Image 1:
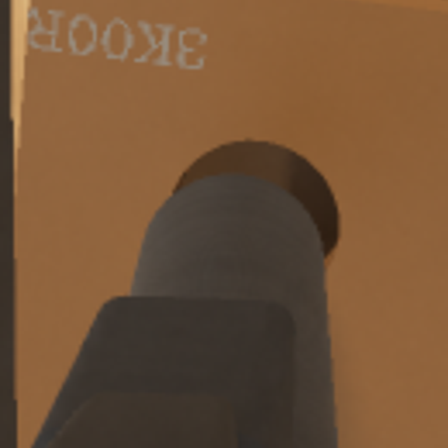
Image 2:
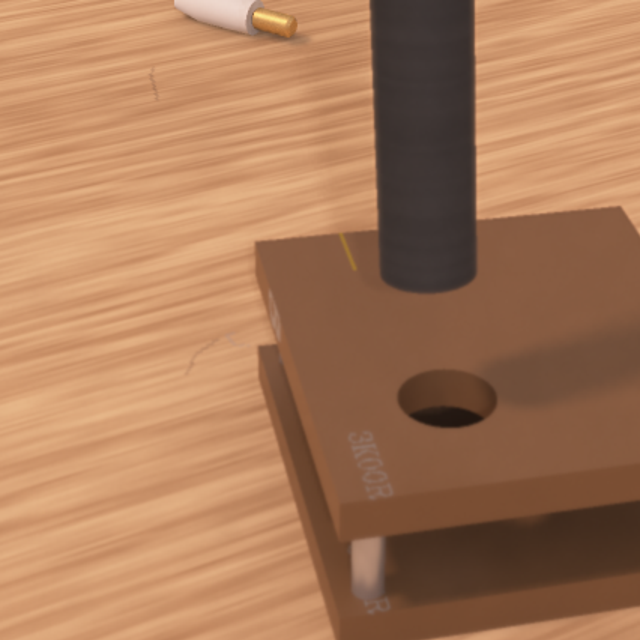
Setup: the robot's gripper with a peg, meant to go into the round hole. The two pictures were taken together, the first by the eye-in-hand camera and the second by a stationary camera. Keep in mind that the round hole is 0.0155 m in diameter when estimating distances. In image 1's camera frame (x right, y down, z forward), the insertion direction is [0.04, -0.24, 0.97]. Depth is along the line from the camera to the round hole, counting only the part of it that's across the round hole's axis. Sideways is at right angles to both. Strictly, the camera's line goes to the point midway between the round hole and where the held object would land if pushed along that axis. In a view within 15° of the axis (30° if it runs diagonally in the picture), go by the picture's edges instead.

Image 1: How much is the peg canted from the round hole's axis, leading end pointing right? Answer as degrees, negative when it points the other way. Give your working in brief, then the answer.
Leading end at (232, 262)
10 mm back along its center line: (229, 301)
If it were straight, that would be at (213, 302)
The difference has a component of 13.6 px right
At about 13.76 px/mm, that's 13.6 / 13.76 = 1.0 mm
Its tail end leans asin(1.0 / 10) = 6° that way, so its leading end points left
Answer: -6
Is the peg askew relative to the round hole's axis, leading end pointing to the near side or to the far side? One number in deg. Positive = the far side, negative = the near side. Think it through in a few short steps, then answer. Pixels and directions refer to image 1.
Leading end at (232, 262)
10 mm back along its center line: (229, 301)
If it were straight, that would be at (213, 302)
The difference has a component of 7.7 px to the near side
At about 13.0 px/mm, that's 7.7 / 13.0 = 0.6 mm
Its tail end leans asin(0.6 / 10) = 3° that way, so its leading end points to the far side
Answer: +3
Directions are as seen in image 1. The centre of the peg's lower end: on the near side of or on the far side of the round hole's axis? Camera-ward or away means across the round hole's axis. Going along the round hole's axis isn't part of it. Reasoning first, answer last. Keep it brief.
Image 1: leading end at (232, 262), round hole at (253, 224)
Image 2: leading end at (428, 271), round hole at (447, 398)
Let g be the gap along the axis, d the offset away from image 1's camera, and s the offset to the right in image 1
s ≈ -0.2 mm
In image 1 it looks 3.4 mm out along the axis: 0.3 g + 0.95 d = 3.4
In image 2 it looks 18.3 mm out along the axis: 0.81 g - 0.03 d + 0.59 s = 18.3
Solving: g = 22.6 mm, d = -3.6 mm
Answer: Near side
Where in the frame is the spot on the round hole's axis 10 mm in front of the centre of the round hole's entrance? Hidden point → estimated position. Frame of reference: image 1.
(238, 256)
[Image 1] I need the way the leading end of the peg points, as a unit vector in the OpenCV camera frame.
[-0.07, -0.23, 0.97]
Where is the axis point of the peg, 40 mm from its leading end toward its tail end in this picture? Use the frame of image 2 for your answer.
(422, 6)
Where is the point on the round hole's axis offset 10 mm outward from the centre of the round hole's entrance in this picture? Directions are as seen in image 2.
(449, 344)
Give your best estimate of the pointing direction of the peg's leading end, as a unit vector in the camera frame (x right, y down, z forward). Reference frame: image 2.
[0.00, 0.88, 0.48]
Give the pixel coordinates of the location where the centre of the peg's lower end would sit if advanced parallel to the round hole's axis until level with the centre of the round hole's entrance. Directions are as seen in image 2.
(423, 397)
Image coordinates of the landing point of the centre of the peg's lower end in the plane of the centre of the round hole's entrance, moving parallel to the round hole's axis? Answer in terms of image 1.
(267, 188)
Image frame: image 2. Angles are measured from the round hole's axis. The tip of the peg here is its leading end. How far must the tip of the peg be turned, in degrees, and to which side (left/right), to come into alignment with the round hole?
3 degrees, left
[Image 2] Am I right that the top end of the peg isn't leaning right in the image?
Yes
